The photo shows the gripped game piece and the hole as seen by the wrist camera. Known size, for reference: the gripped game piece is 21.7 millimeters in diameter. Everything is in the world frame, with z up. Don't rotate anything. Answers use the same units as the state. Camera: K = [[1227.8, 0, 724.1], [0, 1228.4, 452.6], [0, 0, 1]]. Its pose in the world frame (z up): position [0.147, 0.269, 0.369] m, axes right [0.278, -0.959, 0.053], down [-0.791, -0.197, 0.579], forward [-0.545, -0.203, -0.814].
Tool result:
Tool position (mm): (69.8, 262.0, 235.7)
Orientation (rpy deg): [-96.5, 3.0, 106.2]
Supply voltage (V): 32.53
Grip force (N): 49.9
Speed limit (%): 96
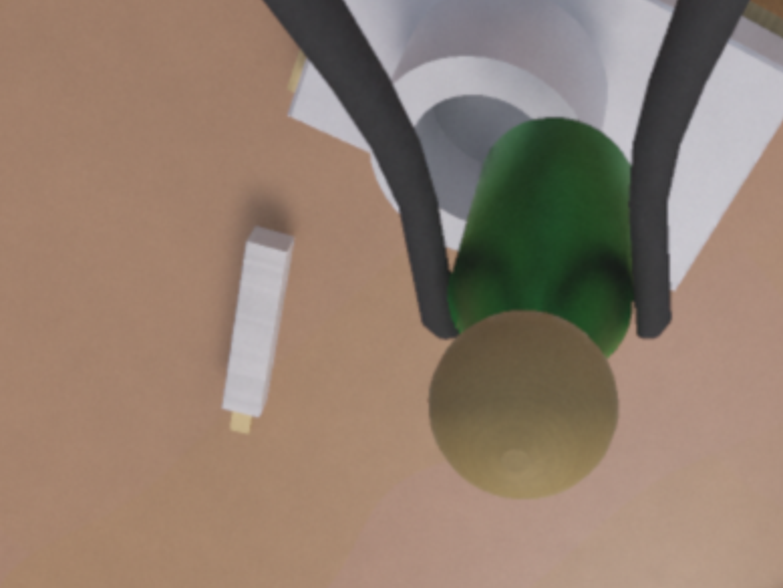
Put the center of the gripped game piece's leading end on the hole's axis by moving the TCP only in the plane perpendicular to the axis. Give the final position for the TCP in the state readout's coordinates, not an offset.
(62.2, 273.8, 234.3)

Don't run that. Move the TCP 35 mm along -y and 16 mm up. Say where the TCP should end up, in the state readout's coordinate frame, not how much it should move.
(69.8, 227.0, 251.7)

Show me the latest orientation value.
[-96.5, 3.0, 106.2]
